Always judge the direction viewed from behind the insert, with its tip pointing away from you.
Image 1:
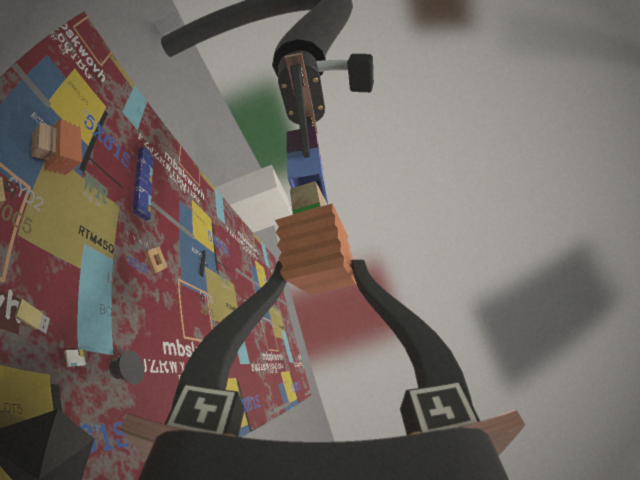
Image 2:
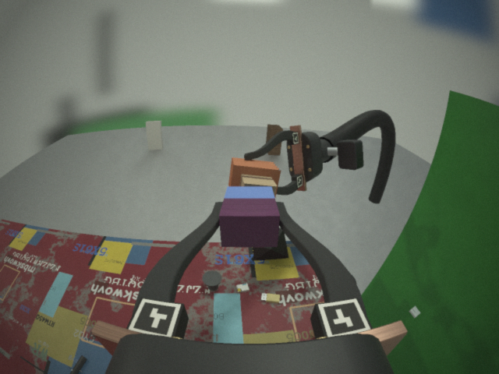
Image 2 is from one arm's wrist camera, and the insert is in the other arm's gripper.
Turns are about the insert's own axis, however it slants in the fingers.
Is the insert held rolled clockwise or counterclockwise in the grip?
Counterclockwise

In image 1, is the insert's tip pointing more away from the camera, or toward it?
Away

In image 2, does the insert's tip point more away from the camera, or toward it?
Toward
